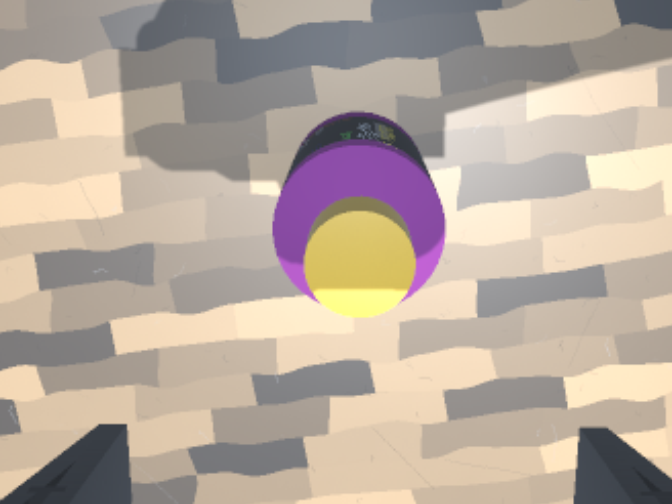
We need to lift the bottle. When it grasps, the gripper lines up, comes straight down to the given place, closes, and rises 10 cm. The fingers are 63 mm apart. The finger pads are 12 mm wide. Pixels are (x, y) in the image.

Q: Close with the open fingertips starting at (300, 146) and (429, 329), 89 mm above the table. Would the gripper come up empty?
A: No
